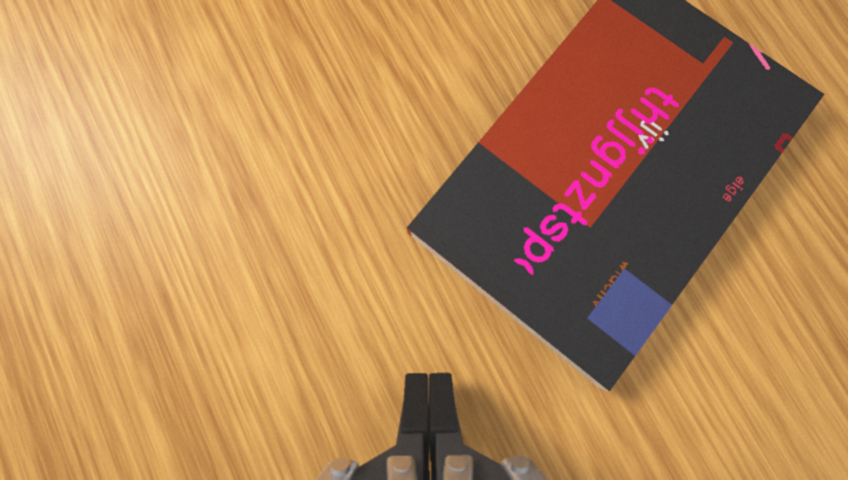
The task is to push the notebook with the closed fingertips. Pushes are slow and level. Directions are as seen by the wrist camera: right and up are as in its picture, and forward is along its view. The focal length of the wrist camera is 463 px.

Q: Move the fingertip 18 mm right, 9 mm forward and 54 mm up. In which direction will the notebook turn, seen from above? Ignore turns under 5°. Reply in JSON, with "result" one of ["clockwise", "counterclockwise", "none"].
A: {"result": "clockwise"}

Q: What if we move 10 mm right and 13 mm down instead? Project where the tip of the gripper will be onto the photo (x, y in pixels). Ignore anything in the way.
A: (457, 437)

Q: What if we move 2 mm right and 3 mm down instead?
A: (435, 409)

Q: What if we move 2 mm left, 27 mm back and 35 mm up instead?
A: (423, 309)
